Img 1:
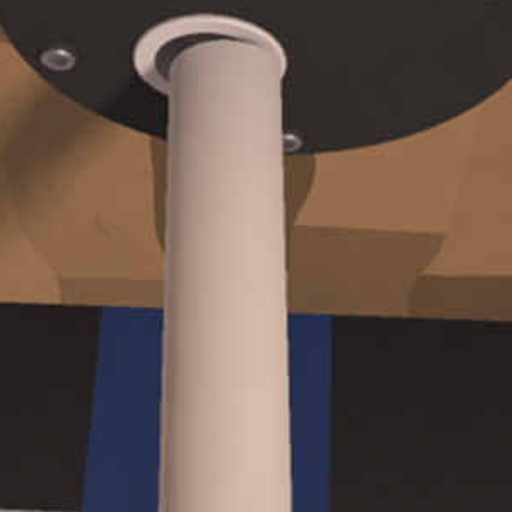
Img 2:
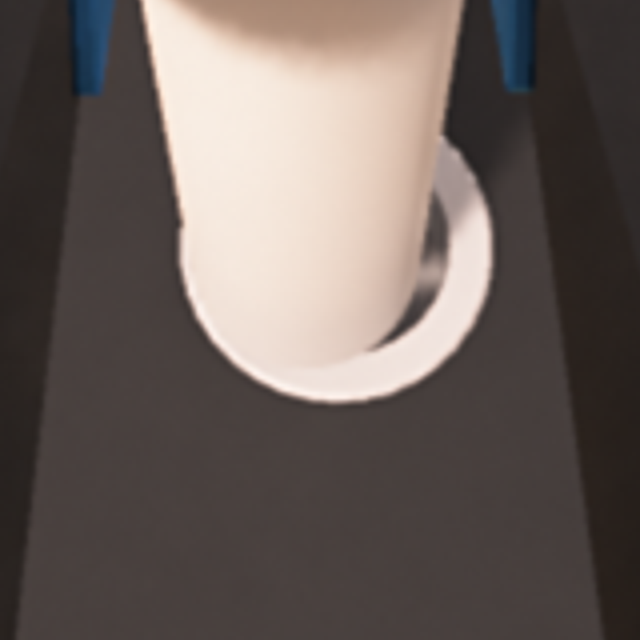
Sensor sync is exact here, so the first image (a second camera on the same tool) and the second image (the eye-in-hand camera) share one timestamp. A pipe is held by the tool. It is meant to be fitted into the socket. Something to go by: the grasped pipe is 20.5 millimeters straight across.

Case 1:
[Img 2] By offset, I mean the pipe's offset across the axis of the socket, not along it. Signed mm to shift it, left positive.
-3 mm
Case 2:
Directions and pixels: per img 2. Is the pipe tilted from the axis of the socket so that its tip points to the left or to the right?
Right
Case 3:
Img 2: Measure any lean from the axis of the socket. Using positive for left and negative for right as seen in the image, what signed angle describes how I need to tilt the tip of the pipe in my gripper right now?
2.8°
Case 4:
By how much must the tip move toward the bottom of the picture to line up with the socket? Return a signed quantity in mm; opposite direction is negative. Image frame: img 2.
-2
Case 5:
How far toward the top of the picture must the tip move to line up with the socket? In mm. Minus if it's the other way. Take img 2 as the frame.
2
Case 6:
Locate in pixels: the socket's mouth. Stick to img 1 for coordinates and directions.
(209, 65)
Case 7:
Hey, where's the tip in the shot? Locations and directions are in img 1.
(225, 72)
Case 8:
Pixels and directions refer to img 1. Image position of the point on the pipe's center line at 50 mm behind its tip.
(225, 323)
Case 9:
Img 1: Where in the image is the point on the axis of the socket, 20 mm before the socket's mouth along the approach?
(203, 157)
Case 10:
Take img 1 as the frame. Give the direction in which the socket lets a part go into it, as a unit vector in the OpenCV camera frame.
[0.05, -0.89, 0.45]
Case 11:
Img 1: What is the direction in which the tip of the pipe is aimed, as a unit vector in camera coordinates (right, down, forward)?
[0.00, -0.89, 0.46]
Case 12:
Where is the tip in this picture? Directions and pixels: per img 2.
(305, 256)
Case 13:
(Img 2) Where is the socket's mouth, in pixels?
(337, 243)
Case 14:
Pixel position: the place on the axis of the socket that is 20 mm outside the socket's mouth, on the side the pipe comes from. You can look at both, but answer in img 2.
(351, 190)
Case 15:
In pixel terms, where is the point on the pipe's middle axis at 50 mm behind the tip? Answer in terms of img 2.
(304, 107)
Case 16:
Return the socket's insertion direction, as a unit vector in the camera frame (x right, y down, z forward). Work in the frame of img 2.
[-0.05, 0.31, 0.95]
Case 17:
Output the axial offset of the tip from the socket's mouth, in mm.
3 mm
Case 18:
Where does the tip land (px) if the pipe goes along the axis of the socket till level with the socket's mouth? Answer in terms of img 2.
(304, 263)
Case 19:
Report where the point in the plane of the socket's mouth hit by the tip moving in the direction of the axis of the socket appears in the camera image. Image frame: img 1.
(225, 60)
